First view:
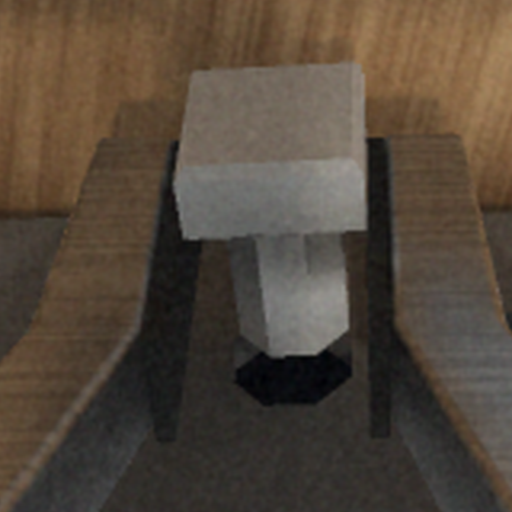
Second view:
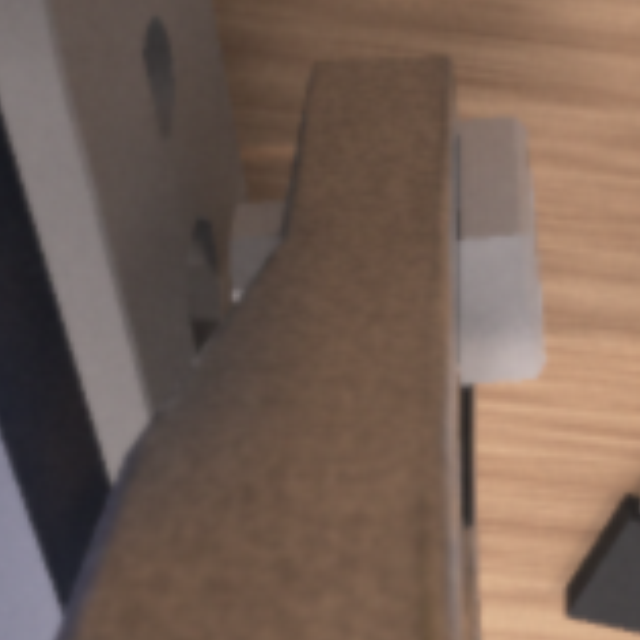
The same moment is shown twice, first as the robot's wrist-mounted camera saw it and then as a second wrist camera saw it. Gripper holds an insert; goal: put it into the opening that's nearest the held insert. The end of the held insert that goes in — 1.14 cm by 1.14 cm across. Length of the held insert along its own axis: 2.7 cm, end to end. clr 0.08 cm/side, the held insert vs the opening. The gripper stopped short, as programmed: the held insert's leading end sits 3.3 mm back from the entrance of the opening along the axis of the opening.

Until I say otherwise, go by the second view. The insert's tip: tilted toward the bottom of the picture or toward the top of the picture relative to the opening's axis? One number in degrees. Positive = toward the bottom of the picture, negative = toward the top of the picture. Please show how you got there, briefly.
Tip at [245, 268]
20 mm back along its center line: [457, 250]
If it were straight, that would be at [458, 258]
The difference has a component of 7.6 px toward the top of the picture
At about 10.77 px/mm, that's 7.6 / 10.77 = 0.7 mm
Its back end leans asin(0.7 / 20) = 2° that way, so its tip points toward the bottom of the picture
So: 2

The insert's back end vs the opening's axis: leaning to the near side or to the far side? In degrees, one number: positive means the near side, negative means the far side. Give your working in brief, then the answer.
If it were straight, the insert would be seen about 79° from end-on
It's seen about 77° from end-on
Its back end leans 79 - 77 = 2° to the near side, so its tip points to the far side
So: 2

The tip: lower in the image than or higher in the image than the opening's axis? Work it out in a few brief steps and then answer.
Tip at [245, 268], opening at [204, 288]
Gap along the axis ≈ 3.3 mm
Pushed straight in, it lands at [209, 269]
Its miss has a component of 18.1 px toward the top of the picture
Scale that way ≈ 10.86 px/mm
Offset = 18.1 / 10.86 = 1.7 mm
So: Higher

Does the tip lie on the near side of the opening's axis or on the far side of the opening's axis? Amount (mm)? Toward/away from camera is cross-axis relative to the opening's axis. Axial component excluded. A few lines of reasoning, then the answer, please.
The second view: tip at [245, 268], opening at [204, 288]
The first view: tip at [295, 315], opening at [291, 358]
Let g be the gap along the axis, d the offset away from the second view's camera, and s the offset downward in the second view
s ≈ -1.7 mm
In the second view it looks 3.8 mm out along the axis: 0.98 g + 0.21 d = 3.8
In the first view it looks 0.6 mm across the axis (right is positive): 0.72 d + 0.7 s = 0.6
Solving: g = 3.3 mm, d = 2.5 mm
So: Far side, 2.5 mm
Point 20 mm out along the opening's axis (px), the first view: [284, 216]
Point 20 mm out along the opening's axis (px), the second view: [421, 278]
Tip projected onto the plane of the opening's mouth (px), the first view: [296, 337]

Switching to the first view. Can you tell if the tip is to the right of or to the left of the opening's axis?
Right

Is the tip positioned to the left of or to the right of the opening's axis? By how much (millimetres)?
Right, 0.6 mm
